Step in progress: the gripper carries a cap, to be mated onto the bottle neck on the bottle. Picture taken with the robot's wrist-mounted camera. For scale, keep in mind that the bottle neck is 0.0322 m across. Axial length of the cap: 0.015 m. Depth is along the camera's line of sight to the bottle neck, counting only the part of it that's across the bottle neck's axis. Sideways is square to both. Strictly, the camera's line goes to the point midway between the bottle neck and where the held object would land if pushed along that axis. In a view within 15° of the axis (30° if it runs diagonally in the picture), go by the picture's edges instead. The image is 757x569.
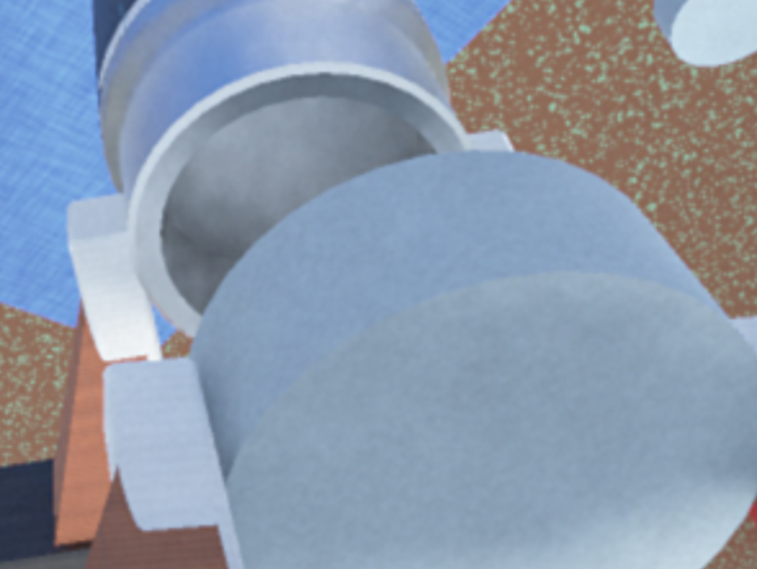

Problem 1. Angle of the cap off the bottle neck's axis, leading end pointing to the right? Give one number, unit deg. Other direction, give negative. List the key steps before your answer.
Leading end at (429, 364)
10 mm back along its center line: (471, 453)
If it were straight, that would be at (463, 453)
The difference has a component of 7.5 px to the right
At about 14.44 px/mm, that's 7.5 / 14.44 = 0.5 mm
Its tail end leans asin(0.5 / 10) = 3° that way, so its leading end points to the left
Final answer: -3
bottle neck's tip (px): (306, 229)
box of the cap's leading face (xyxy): [185, 149, 671, 536]
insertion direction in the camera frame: [-0.06, -0.58, 0.81]
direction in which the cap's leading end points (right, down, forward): [-0.11, -0.57, 0.81]
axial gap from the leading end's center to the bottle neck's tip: 19.7 mm
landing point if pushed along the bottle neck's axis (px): (375, 226)
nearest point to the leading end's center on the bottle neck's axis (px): (348, 368)
